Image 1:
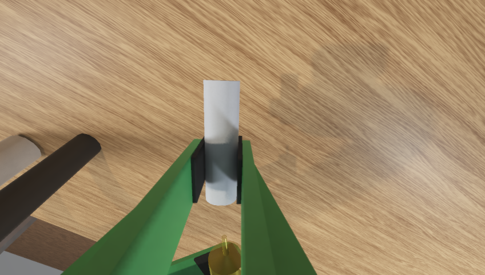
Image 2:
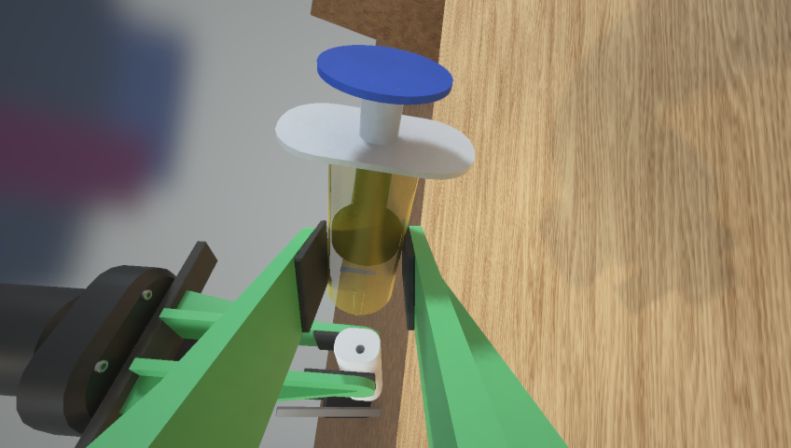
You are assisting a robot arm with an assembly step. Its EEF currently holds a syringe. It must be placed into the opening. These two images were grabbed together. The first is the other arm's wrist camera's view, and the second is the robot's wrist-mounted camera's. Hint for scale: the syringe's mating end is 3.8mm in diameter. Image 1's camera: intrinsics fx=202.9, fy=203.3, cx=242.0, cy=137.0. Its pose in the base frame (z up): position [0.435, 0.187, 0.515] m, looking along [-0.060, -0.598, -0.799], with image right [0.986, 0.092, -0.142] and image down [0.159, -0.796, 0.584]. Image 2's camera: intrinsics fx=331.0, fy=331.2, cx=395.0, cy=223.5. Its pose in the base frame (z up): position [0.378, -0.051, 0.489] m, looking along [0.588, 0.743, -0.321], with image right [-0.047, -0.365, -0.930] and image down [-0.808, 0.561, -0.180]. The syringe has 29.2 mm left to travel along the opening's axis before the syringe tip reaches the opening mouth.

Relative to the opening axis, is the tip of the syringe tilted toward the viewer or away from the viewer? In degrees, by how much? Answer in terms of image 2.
3° toward
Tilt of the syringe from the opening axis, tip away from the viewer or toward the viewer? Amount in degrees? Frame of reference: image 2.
3° toward
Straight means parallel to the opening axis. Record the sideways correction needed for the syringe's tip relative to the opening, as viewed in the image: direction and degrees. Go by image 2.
Right, 8°
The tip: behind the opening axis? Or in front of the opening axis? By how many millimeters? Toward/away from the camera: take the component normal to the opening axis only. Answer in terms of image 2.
2.9 mm behind
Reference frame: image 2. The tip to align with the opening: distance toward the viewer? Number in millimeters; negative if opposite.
2.9
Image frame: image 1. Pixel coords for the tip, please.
(224, 236)
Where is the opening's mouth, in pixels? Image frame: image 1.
(218, 192)
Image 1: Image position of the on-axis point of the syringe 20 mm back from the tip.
(227, 260)
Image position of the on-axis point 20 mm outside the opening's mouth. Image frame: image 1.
(218, 223)
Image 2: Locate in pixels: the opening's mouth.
(360, 349)
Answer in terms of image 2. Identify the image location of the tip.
(357, 312)
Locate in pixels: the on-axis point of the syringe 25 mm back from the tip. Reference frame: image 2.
(362, 271)
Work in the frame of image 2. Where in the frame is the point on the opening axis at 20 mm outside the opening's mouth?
(357, 329)
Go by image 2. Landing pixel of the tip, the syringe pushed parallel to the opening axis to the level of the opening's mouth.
(361, 342)
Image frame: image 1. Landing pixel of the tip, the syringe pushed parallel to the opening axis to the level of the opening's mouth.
(224, 192)
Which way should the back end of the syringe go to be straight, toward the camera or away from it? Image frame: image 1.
Toward the camera, by 7°.
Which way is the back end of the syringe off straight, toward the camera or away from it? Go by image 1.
Away from the camera, by 7°.
